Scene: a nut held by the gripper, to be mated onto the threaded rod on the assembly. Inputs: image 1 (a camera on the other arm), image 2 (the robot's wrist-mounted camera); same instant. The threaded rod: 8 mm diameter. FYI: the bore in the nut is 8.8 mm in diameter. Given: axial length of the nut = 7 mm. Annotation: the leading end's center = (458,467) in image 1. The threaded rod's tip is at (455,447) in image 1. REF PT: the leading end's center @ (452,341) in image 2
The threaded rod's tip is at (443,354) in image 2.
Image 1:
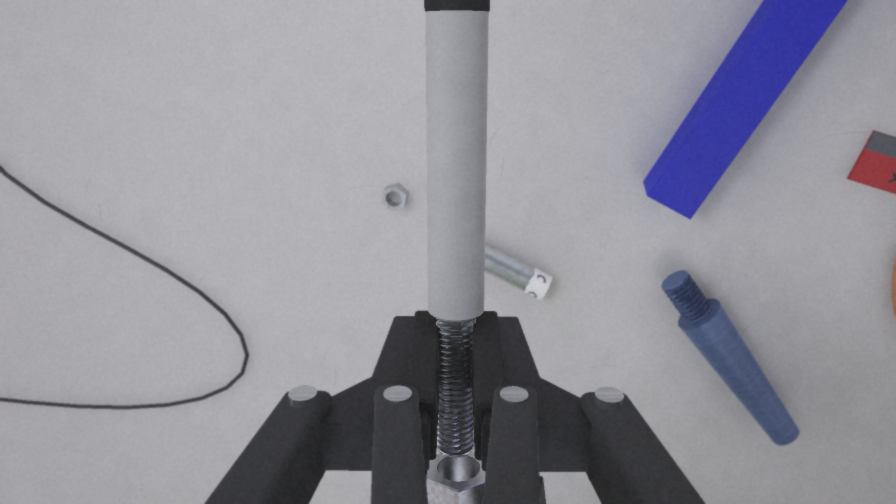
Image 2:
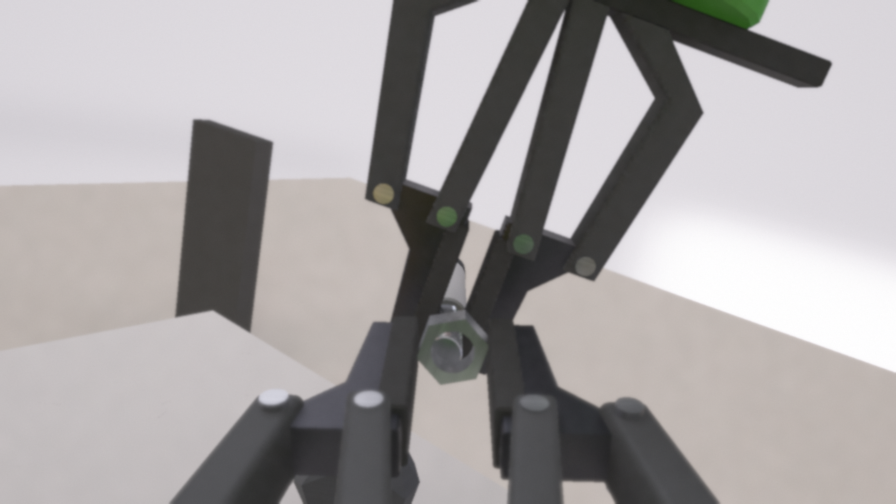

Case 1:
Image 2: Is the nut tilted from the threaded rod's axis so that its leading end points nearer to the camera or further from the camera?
Nearer
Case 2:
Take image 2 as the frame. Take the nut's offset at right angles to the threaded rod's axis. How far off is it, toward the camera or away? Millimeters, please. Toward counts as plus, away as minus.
+3.6 mm
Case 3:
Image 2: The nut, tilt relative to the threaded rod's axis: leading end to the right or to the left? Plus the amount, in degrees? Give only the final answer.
0°
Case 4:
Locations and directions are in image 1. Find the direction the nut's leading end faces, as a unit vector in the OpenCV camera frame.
[-0.01, -0.95, -0.32]
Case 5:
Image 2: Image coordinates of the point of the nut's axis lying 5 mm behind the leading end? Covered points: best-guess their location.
(452,349)
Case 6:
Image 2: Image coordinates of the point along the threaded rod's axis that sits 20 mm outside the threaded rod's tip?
(441,387)
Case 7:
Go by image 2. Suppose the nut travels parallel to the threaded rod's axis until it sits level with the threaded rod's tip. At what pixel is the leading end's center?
(452,338)
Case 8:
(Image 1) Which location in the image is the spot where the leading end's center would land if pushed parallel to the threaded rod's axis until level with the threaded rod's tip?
(458,458)
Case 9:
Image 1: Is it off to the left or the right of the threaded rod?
right
